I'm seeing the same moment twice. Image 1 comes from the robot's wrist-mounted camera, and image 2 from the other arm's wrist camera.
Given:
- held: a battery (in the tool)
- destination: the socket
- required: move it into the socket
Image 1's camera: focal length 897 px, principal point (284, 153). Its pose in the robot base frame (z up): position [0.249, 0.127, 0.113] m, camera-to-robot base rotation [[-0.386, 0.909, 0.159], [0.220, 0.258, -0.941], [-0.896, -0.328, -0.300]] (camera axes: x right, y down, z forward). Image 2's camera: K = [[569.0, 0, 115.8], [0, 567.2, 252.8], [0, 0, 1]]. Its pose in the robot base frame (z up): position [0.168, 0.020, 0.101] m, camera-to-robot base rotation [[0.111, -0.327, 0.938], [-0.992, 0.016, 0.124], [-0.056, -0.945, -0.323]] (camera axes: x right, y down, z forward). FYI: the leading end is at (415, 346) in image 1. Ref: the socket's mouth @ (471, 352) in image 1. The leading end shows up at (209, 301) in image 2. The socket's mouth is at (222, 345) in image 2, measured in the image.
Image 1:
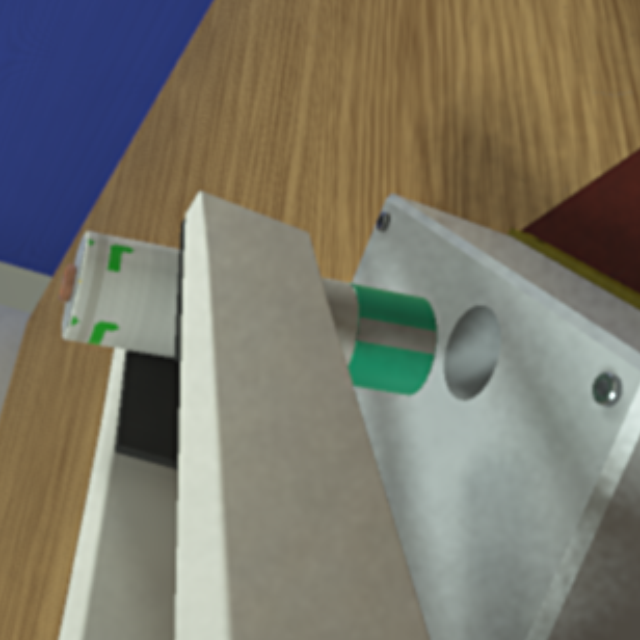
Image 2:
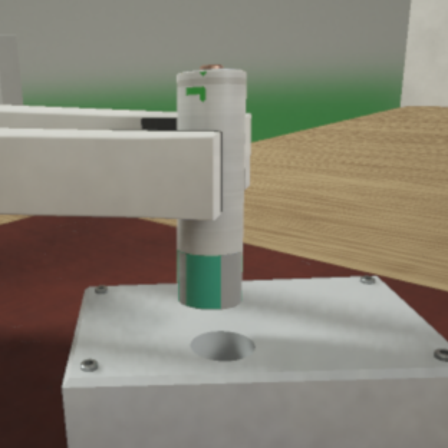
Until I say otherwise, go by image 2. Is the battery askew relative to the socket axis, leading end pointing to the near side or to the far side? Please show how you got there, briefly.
If it were straight, the battery would be seen about 66° from end-on
It's seen about 73° from end-on
Its rear end leans 73 - 66 = 7° to the far side, so its leading end points to the near side
Final answer: Near side

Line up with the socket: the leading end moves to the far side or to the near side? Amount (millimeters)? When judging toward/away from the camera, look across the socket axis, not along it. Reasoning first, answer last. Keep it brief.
Image 2: leading end at (209, 301), socket at (222, 345)
Image 1: leading end at (415, 346), socket at (471, 352)
Let g be the gap along the axis, d the offset away from image 2's camera, and s the offset to the right in image 2
s ≈ -3.0 mm
In image 2 it looks 9.8 mm out along the axis: 0.88 g + 0.47 d + 0.01 s = 9.8
In image 1 it looks 1.6 mm across the axis (down is positive): 0.93 d - 0.37 s = 1.6
Solving: g = 10.9 mm, d = 0.5 mm
Final answer: Near side, 0.5 mm

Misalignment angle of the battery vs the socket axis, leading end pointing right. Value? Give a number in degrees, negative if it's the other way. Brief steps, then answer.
Leading end at (209, 301)
50 mm back along its center line: (211, 72)
If it were straight, that would be at (208, 71)
The difference has a component of 2.4 px right
At about 4.98 px/mm, that's 2.4 / 4.98 = 0.5 mm
Its rear end leans asin(0.5 / 50) = 1° that way, so its leading end points left
Final answer: -1
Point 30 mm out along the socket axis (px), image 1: (295, 296)
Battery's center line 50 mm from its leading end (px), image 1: (73, 284)
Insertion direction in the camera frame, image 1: [0.90, 0.33, 0.30]
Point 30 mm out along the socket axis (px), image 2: (223, 220)
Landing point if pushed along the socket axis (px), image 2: (209, 343)
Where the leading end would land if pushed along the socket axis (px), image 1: (477, 365)
